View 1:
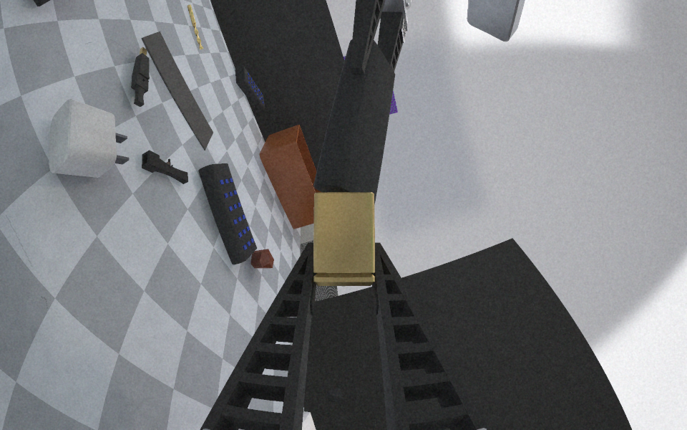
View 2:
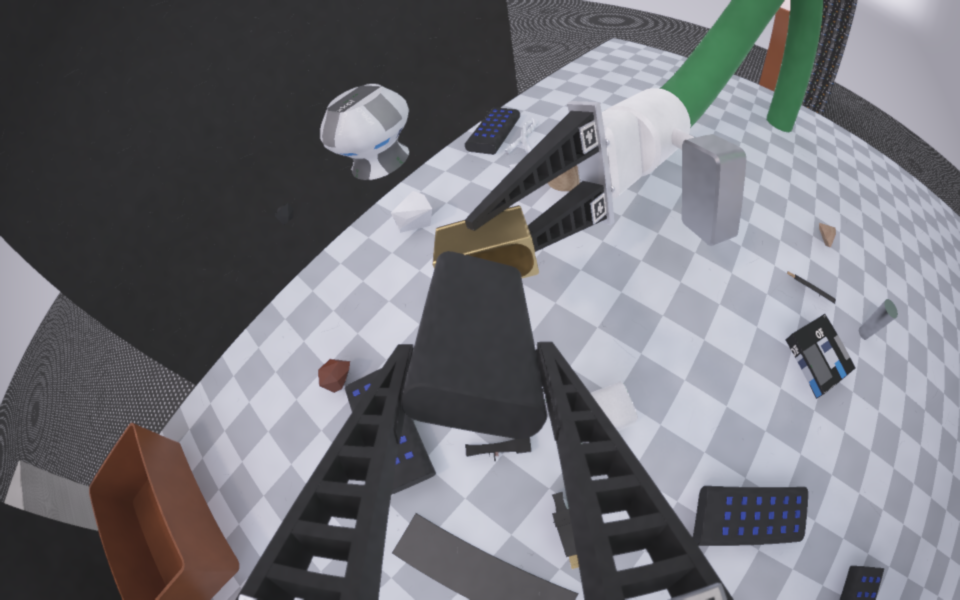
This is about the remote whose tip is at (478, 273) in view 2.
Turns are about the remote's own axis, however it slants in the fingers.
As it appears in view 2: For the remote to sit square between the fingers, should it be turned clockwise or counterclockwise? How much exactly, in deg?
counterclockwise, 15°
